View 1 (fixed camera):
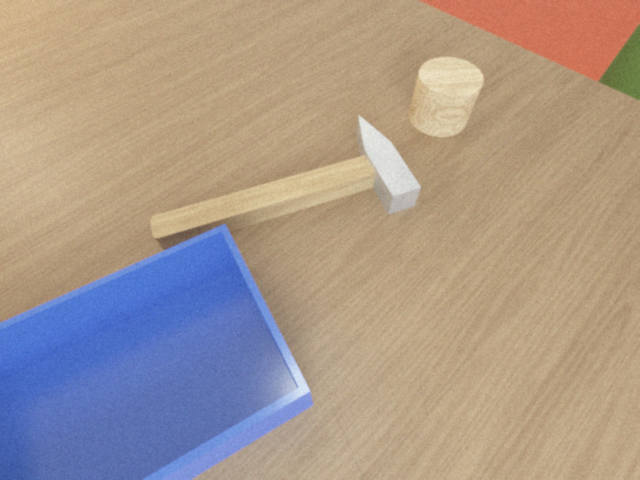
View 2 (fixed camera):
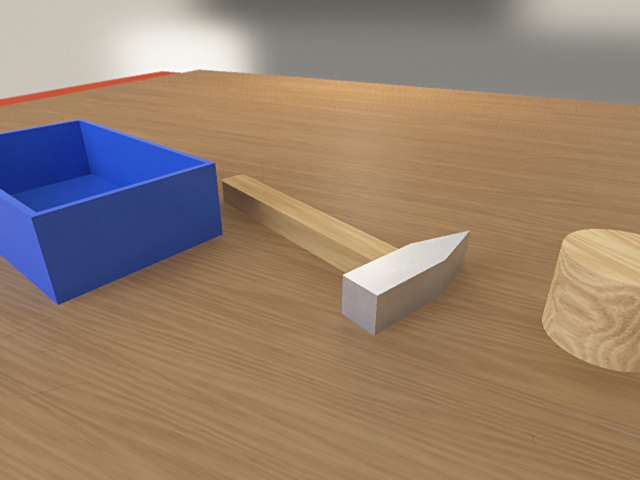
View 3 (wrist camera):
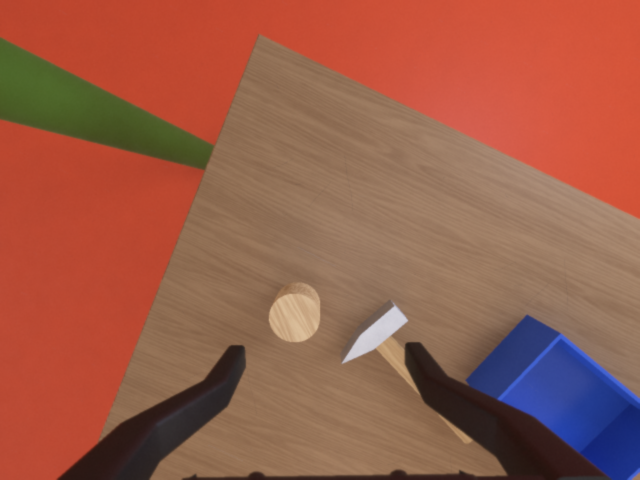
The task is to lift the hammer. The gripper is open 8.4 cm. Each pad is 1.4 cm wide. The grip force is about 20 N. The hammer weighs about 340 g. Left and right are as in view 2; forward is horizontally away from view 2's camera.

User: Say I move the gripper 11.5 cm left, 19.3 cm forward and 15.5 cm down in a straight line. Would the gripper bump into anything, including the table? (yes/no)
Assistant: no
